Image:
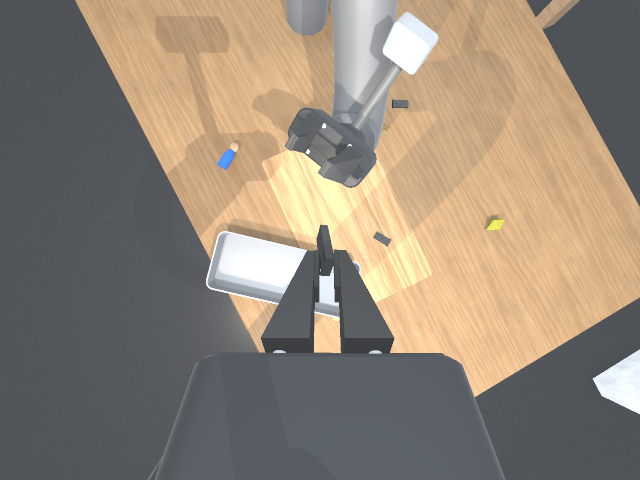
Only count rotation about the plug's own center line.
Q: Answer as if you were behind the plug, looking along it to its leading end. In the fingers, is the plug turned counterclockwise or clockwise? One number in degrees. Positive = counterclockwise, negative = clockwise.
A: -13

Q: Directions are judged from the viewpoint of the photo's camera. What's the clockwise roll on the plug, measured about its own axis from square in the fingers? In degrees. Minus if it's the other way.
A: +13

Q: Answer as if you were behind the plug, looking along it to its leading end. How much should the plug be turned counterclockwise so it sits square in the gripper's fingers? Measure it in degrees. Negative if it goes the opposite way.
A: +13
